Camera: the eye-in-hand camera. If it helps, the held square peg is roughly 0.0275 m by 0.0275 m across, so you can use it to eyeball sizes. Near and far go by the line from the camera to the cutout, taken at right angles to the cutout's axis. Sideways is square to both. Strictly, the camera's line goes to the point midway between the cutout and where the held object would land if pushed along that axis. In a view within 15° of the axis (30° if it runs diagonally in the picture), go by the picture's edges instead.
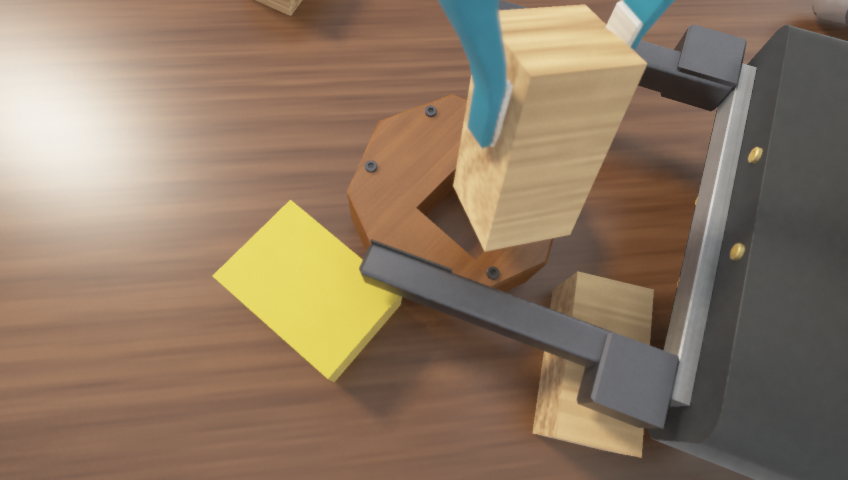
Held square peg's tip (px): [509, 209]
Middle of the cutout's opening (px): [471, 206]
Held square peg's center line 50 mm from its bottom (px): [553, 60]
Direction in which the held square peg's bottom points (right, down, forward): [-0.07, 0.65, 0.76]
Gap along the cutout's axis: 24.2 mm
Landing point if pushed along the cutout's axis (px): [493, 235]
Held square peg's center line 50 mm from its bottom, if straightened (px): [565, 121]

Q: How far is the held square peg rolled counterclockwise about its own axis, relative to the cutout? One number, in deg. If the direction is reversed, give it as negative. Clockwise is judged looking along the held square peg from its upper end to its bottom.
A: -33

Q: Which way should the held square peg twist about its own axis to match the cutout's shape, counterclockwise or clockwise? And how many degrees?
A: Counterclockwise, 33 degrees

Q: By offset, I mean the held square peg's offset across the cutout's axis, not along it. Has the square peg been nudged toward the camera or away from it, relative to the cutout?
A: Toward it

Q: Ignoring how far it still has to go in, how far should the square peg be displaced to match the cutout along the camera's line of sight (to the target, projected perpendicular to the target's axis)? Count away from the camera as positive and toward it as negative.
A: +5.8 mm

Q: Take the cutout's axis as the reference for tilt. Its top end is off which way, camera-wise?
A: Away from the camera.

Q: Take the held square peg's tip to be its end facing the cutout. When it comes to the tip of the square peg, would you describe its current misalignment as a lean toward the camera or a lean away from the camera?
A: Toward

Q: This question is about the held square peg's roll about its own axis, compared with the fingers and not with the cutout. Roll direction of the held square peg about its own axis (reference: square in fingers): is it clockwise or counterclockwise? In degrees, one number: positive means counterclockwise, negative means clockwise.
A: -11

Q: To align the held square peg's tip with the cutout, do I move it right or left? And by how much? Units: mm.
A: Left, 11.7 mm

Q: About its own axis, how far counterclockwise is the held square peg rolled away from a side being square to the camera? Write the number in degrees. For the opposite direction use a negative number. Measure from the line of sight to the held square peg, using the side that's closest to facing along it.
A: 35

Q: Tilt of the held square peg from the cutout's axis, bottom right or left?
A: Right
